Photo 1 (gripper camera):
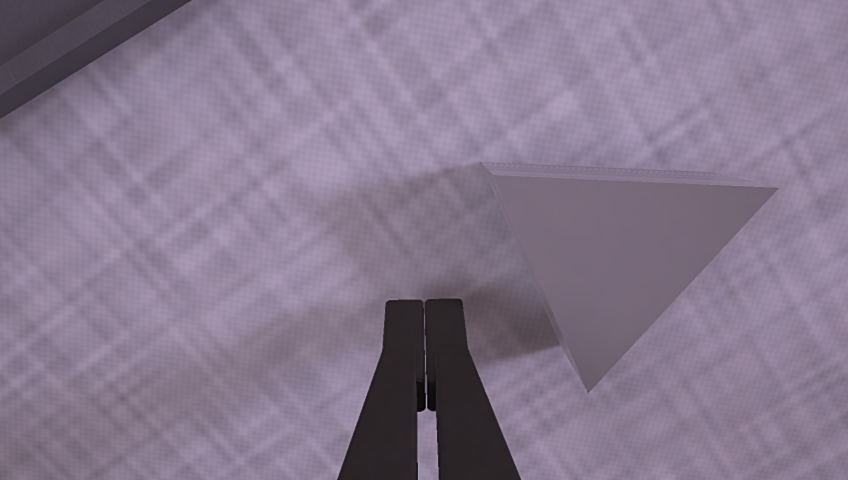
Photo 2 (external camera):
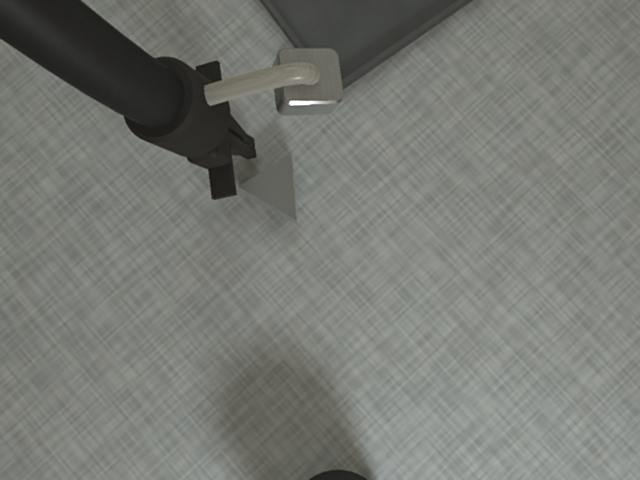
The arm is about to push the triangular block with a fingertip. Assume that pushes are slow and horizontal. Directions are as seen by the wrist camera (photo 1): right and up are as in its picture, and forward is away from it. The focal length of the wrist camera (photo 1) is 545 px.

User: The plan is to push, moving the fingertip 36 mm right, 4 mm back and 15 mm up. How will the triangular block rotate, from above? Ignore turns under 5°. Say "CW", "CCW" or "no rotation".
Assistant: no rotation

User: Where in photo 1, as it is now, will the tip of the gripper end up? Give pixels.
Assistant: (578, 249)

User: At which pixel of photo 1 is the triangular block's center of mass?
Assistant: (600, 242)

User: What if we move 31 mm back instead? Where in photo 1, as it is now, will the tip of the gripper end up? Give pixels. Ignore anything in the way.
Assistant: (424, 337)
